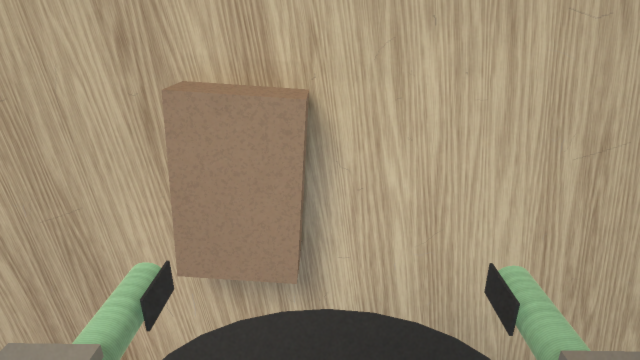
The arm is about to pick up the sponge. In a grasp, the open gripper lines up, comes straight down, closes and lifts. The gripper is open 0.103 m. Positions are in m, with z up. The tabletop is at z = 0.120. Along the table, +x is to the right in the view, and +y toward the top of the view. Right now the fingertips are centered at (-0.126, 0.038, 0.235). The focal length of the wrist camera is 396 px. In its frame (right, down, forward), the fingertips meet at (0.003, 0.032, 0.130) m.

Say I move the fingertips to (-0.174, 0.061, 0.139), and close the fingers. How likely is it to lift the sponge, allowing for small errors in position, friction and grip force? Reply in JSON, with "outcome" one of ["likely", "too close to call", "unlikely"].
{"outcome": "likely"}
